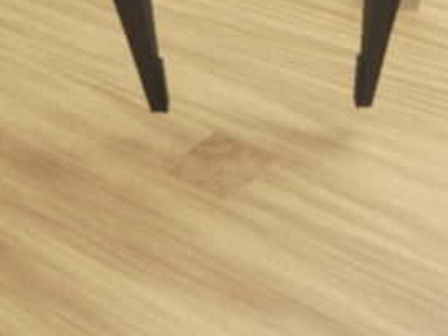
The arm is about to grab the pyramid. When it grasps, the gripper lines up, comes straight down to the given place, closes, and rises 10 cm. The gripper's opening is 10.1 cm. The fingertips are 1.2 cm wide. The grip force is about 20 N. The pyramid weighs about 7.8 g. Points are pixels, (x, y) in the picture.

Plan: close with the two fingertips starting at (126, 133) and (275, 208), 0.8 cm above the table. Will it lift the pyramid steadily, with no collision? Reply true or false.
false
